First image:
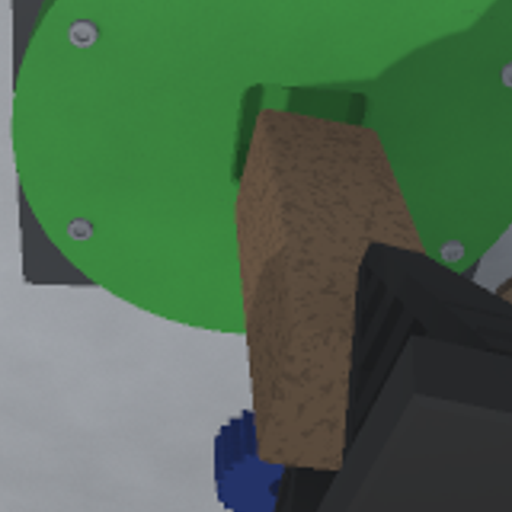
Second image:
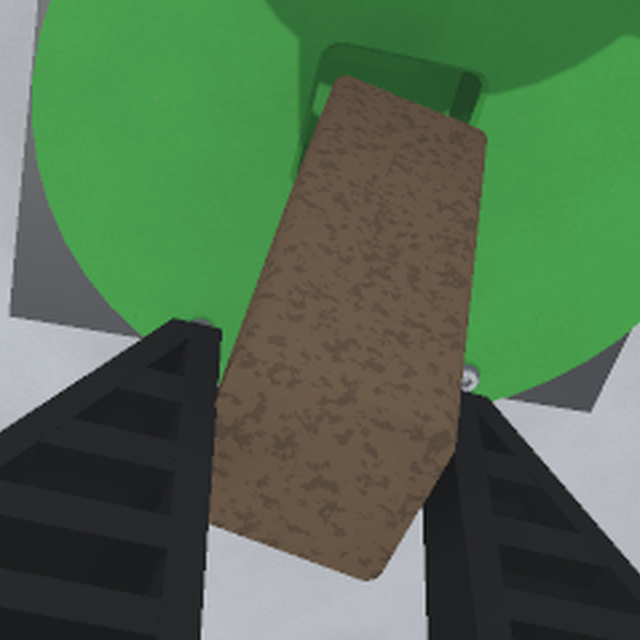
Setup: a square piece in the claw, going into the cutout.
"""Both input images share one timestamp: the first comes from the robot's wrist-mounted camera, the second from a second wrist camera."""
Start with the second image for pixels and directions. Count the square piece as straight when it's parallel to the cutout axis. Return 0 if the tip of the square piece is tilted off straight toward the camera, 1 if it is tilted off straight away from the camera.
1

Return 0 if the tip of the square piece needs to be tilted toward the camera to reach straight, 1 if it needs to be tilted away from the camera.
0

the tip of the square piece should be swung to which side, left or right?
left

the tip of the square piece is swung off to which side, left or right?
right

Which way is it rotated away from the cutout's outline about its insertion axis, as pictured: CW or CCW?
CW

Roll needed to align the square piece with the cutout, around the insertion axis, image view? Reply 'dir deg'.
ccw 6

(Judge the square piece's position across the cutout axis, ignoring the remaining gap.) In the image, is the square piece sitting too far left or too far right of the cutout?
Left
